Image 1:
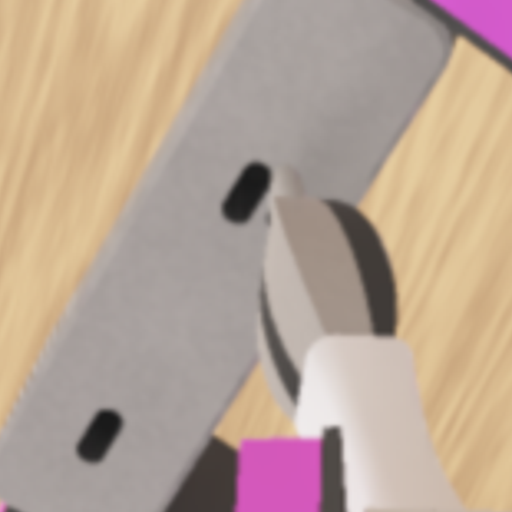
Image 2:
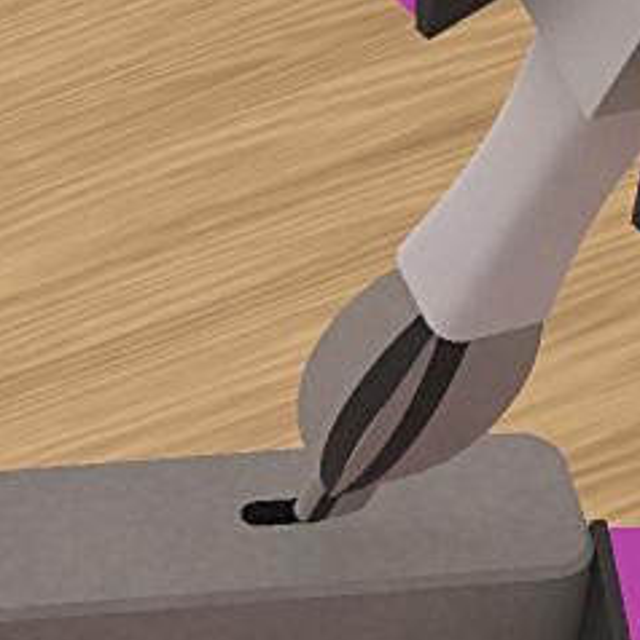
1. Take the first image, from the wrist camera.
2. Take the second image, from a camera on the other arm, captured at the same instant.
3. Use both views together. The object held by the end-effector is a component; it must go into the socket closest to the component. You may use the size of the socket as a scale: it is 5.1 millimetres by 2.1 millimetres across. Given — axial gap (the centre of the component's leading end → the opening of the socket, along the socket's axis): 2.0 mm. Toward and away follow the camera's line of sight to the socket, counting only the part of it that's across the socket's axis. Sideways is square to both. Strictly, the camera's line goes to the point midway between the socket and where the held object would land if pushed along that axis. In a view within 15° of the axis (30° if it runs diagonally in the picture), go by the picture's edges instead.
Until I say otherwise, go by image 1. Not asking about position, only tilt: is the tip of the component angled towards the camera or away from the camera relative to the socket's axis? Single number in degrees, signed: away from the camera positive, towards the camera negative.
10
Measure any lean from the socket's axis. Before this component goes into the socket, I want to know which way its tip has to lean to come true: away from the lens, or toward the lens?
Toward the lens
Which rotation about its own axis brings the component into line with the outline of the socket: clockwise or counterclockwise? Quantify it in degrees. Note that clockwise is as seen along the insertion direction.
Clockwise, 19 deg
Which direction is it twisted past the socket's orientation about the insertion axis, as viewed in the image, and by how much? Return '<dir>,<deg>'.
counterclockwise,19
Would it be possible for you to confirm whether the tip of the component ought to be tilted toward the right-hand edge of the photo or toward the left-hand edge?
It ought to be tilted toward the right-hand edge.
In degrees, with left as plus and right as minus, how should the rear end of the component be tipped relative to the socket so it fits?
+19°
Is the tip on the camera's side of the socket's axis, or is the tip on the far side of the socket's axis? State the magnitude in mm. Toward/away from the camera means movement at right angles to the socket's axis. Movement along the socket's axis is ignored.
Camera's side, 2.1 mm
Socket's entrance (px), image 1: [247, 193]
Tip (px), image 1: [281, 196]
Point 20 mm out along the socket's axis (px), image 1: [173, 361]
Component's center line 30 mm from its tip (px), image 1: [376, 449]
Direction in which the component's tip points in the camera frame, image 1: [-0.22, -0.53, 0.82]
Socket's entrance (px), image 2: [283, 511]
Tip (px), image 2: [329, 505]
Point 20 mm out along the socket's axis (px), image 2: [297, 240]
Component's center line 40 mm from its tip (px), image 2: [607, 72]
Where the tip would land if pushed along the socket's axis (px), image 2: [328, 530]
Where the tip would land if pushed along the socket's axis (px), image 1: [288, 180]
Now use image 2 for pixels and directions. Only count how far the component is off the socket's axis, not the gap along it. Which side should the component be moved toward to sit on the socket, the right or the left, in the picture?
left
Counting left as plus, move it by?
2.6 mm
